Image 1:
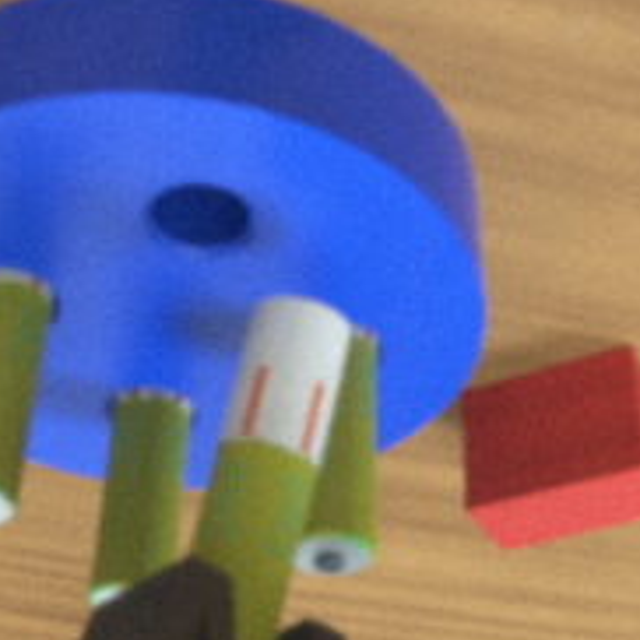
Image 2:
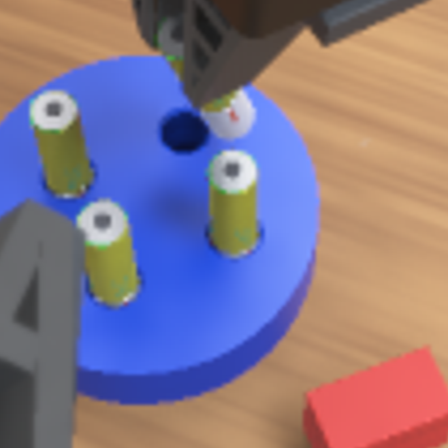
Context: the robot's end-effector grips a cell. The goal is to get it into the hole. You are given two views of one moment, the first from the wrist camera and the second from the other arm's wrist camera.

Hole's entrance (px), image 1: (200, 222)
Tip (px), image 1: (302, 318)
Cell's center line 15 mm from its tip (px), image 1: (269, 448)
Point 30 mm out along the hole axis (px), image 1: (177, 456)
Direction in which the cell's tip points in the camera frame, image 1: [0.26, -0.89, 0.38]
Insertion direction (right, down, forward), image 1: [0.09, -0.82, 0.57]
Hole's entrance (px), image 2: (184, 130)
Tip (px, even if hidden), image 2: (231, 118)
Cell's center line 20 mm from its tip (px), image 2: (210, 83)
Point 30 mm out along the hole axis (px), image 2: (178, 58)
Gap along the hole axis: 11.4 mm
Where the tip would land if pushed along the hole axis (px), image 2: (232, 143)
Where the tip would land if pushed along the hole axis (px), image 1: (305, 236)

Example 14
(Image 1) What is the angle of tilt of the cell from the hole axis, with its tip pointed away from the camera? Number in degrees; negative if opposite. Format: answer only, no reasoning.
-11

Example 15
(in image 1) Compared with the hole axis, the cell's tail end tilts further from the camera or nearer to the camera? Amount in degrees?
11 degrees further

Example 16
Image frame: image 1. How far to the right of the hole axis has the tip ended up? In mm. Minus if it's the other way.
11.7

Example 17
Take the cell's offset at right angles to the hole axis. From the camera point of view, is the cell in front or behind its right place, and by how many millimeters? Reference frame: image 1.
Behind, 1.1 mm

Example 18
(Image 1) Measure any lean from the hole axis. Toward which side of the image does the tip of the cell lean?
Right

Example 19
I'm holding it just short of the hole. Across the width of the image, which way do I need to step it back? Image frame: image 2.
To the left.

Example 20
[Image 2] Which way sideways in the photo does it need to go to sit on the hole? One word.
left
